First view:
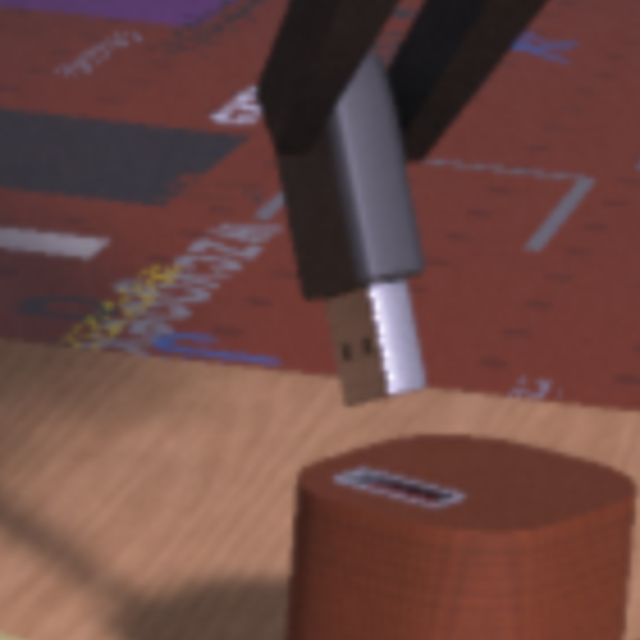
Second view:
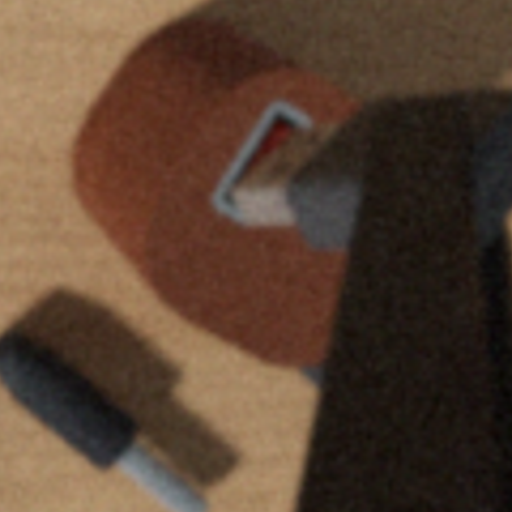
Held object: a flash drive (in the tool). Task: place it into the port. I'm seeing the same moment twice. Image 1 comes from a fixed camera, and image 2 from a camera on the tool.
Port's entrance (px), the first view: (399, 487)
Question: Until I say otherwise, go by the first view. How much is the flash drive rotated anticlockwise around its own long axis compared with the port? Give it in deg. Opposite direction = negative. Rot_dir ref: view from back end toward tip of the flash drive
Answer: -28
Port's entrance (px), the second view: (263, 162)
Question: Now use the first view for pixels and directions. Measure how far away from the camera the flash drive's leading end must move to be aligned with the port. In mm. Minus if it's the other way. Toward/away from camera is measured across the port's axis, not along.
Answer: 3.4
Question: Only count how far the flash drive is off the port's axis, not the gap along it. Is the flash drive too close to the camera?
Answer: Yes.
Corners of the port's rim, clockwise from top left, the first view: (340, 479), (365, 471), (457, 496), (432, 504)
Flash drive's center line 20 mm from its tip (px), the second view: (392, 169)
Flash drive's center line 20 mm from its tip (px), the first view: (350, 215)
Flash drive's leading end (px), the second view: (272, 174)
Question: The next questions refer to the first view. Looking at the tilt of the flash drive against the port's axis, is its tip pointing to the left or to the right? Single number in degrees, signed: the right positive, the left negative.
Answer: 15
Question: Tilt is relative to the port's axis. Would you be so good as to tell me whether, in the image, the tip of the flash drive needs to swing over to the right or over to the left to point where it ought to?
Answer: It needs to swing 15° over to the left.
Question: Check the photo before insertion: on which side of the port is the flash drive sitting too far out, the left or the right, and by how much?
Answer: The left, 2.2 mm
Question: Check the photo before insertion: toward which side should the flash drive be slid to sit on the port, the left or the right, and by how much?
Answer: The right, 2.2 mm
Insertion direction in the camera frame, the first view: [-0.08, 0.99, 0.15]
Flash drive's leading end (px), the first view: (385, 398)
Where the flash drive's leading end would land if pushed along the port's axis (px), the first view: (378, 494)
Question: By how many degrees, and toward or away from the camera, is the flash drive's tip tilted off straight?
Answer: 16 degrees, toward the camera.
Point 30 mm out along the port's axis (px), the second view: (375, 247)
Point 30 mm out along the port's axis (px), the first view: (419, 218)
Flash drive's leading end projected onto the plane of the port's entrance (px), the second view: (238, 147)
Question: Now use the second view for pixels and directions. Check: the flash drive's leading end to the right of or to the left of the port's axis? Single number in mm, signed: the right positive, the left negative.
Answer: -3.3
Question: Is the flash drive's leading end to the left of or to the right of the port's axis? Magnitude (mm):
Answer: 3.3 mm left
